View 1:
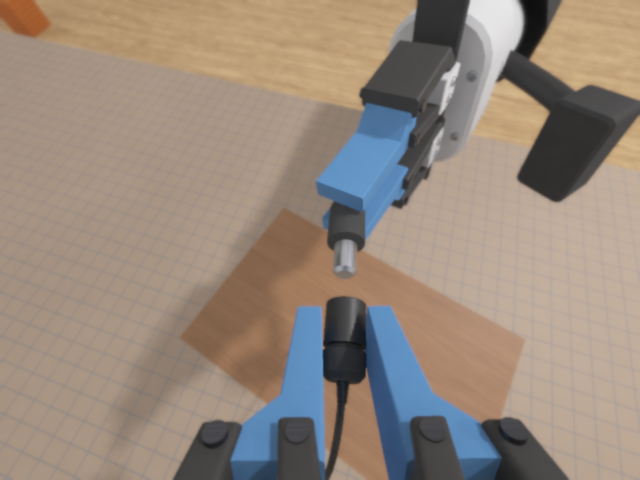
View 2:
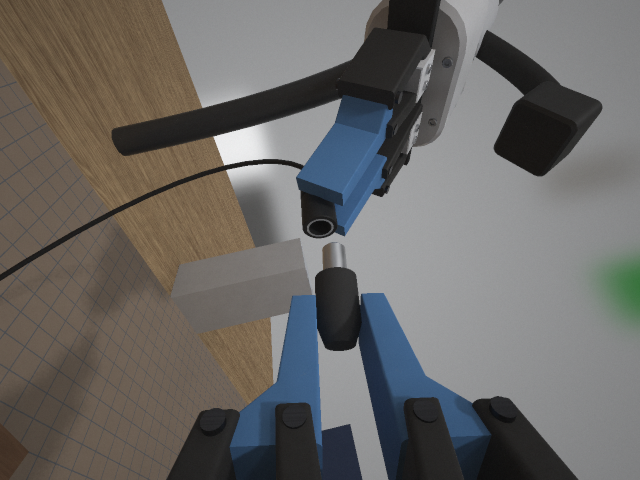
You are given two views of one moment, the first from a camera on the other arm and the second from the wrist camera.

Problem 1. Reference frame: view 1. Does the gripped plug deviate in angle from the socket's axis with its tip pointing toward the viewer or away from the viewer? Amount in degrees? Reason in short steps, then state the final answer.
Tip at (344, 275)
30 mm back along its center line: (347, 212)
If it were straight, that would be at (347, 210)
The difference has a component of 2.3 px away from the viewer
At about 1.51 px/mm, that's 2.3 / 1.51 = 1.5 mm
Its back end leans asin(1.5 / 30) = 3° that way, so its tip points toward the viewer
So: Toward, 3°
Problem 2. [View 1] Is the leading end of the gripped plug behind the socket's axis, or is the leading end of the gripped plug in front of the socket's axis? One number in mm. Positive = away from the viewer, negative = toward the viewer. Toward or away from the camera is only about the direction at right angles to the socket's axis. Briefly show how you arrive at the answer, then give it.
View 1: tip at (344, 275), socket at (346, 303)
View 2: tip at (333, 246), socket at (320, 227)
Let g be the gap along the axis, d the offset away from view 1's camera, and s the offset to the right in view 1
s ≈ -1.1 mm
In view 1 it looks 10.1 mm out along the axis: 0.93 g - 0.37 d = 10.1
In view 2 it looks 4.4 mm across the axis (right is positive): -1.0 d + 0.01 s = 4.4
Solving: g = 9.1 mm, d = -4.4 mm
So: -4.4
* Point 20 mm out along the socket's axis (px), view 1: (348, 255)
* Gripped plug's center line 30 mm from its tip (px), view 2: (338, 320)
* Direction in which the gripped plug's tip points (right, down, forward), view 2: [-0.03, -0.79, 0.61]
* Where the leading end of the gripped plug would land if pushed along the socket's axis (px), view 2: (331, 228)
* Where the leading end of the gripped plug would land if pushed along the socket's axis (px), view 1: (343, 298)
